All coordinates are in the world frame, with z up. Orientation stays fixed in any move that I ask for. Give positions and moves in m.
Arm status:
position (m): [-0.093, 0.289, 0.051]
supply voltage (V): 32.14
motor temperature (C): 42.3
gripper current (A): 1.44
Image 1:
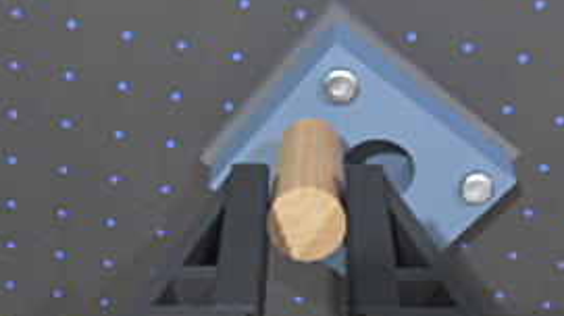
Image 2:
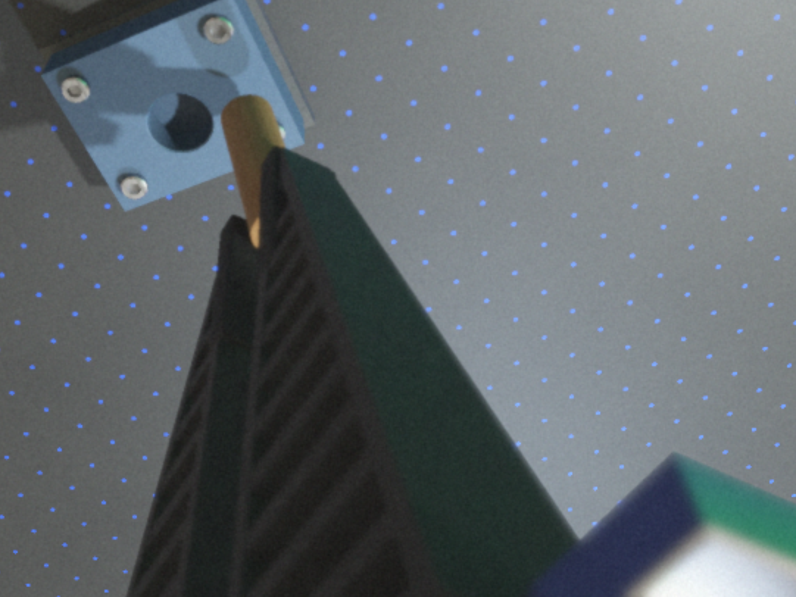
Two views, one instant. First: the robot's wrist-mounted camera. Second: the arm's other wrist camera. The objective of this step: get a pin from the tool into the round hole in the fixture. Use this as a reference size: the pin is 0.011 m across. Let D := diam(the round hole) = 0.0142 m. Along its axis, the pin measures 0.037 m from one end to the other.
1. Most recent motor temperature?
42.3 C
